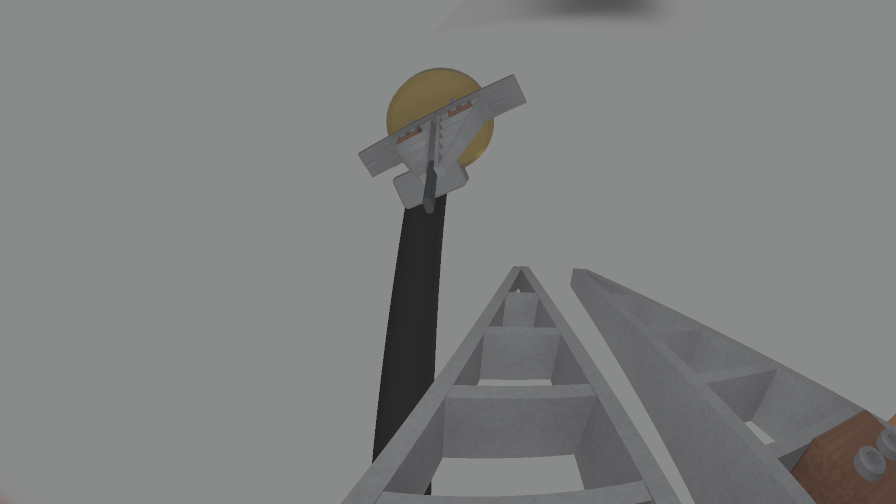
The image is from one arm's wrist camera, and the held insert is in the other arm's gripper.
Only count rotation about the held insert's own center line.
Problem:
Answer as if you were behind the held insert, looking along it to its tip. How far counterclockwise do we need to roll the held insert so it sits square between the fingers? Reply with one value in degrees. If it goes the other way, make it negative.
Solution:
-13
